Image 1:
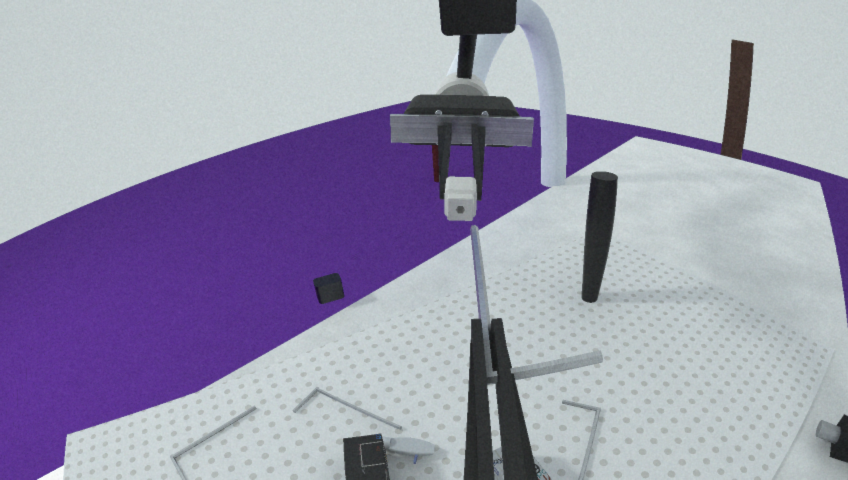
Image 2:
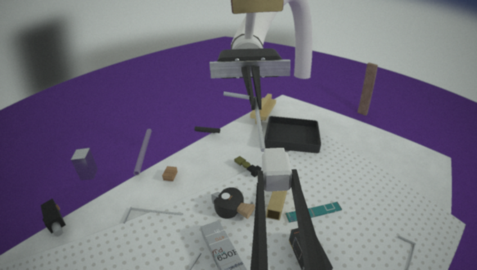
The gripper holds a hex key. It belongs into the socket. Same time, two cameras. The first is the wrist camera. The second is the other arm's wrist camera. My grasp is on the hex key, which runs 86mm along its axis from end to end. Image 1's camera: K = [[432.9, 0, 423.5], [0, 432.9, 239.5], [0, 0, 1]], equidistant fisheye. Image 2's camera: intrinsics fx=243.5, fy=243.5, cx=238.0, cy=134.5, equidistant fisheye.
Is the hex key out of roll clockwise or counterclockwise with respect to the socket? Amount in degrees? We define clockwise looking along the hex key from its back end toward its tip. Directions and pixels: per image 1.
Can't tell exactly from this view: probably between 13° clockwise and 20° counterclockwise. A closer look or another angle would help.
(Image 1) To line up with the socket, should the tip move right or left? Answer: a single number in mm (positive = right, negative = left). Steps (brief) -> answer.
Tip at (474, 228), socket at (460, 209)
Gap along the axis ≈ 10.8 mm
Pushed straight in, it lands at (473, 216)
Its miss has a component of 13.1 px right
Scale that way ≈ 2.27 px/mm
Offset = 13.1 / 2.27 = 5.8 mm
Final answer: -5.8
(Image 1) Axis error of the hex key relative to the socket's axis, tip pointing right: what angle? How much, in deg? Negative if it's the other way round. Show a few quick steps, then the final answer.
Tip at (474, 228)
50 mm back along its center line: (482, 299)
If it were straight, that would be at (476, 300)
The difference has a component of 5.9 px right
At about 3.11 px/mm, that's 5.9 / 3.11 = 1.9 mm
Its back end leans asin(1.9 / 50) = 2° that way, so its tip points left
Final answer: -2
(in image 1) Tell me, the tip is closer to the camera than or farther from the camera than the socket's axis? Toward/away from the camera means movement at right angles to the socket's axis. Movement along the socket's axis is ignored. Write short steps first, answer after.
Image 1: tip at (474, 228), socket at (460, 209)
Image 2: tip at (263, 150), socket at (274, 155)
Let g be the gap along the axis, d the offset away from image 1's camera, and s the offset to the right in image 1
s ≈ 5.8 mm
In image 1 it looks 7.6 mm out along the axis: 0.42 g + 0.91 d - 0.03 s = 7.6
In image 2 it looks 4.3 mm out along the axis: 0.59 g - 0.8 d + 0.13 s = 4.3
Solving: g = 10.8 mm, d = 3.5 mm
Final answer: farther
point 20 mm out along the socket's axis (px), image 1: (459, 231)
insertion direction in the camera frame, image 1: [0.08, -0.48, 0.87]
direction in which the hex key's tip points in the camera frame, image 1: [0.05, -0.48, 0.87]
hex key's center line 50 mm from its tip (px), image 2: (257, 114)
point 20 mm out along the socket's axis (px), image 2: (271, 137)
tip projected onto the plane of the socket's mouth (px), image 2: (263, 160)
